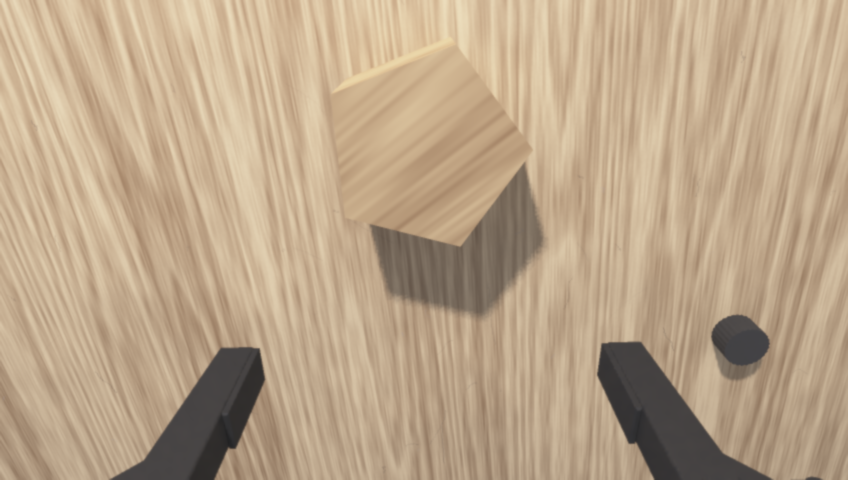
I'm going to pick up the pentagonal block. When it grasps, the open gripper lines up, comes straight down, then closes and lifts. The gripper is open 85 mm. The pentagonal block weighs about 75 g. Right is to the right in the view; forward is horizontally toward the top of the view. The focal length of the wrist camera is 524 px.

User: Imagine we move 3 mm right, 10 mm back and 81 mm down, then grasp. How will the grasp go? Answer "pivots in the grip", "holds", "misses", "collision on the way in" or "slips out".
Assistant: misses
